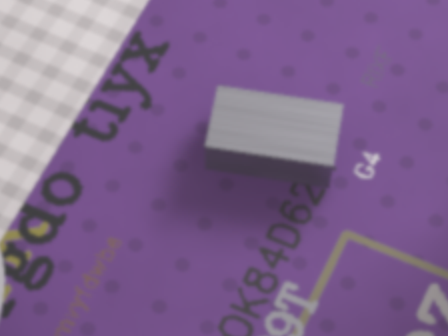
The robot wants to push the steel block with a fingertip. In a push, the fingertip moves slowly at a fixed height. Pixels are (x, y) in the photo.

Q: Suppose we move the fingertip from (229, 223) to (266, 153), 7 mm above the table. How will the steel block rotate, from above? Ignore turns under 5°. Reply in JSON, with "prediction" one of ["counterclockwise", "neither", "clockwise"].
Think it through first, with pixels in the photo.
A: In the photo, it goes mostly up.
The center of mass is at (273, 136).
The push's line passes through the center of mass.
Pushing up, through the center of mass, slides it with almost no turn.
Answer: {"prediction": "neither"}
